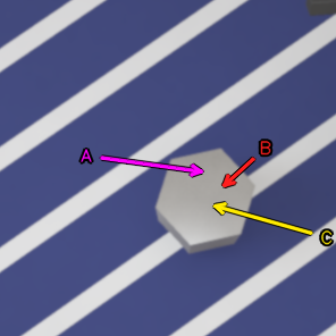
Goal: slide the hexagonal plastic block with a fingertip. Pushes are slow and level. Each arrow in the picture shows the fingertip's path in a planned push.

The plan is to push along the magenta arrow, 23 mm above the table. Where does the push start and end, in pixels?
From [102, 157] to [201, 171]

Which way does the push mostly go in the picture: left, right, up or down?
right

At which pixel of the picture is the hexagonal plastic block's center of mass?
[204, 203]

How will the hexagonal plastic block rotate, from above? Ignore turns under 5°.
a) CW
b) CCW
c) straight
a
